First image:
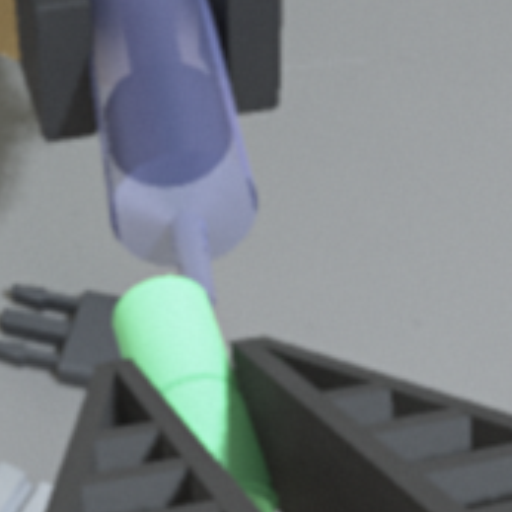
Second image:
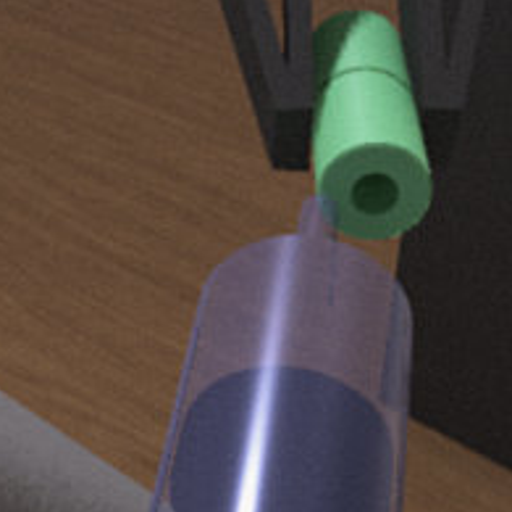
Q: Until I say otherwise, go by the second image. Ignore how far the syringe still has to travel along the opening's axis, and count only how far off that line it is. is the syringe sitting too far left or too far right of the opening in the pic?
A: too far left

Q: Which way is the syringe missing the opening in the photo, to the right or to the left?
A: It's missing it to the left.

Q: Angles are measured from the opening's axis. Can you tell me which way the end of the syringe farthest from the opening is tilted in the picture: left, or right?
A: Left

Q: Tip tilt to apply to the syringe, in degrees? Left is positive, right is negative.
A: +8°

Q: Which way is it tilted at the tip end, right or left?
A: right

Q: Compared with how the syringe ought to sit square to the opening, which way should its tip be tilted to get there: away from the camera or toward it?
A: Away from the camera

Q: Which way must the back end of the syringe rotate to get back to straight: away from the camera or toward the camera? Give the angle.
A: Toward the camera, 2°

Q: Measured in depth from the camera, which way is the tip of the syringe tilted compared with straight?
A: Toward the camera
